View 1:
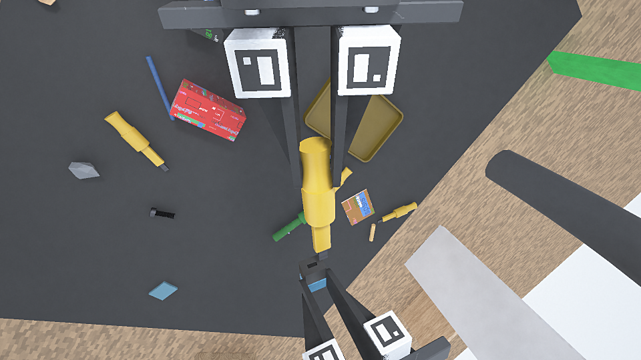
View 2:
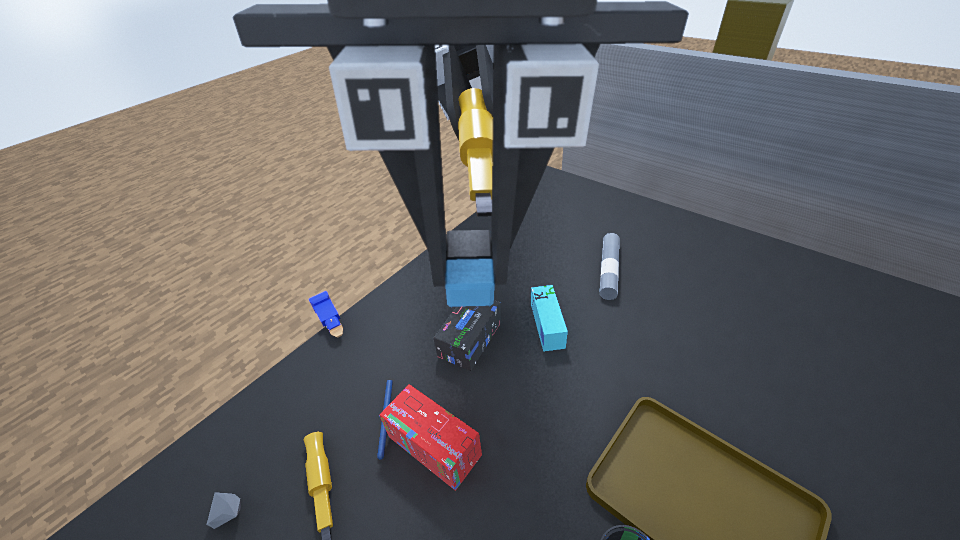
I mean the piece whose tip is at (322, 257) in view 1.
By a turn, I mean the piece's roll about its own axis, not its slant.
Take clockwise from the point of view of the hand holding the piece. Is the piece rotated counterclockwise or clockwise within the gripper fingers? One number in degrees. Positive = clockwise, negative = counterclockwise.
-21.9
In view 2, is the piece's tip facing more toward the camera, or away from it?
Toward
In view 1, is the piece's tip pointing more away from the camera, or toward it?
Away
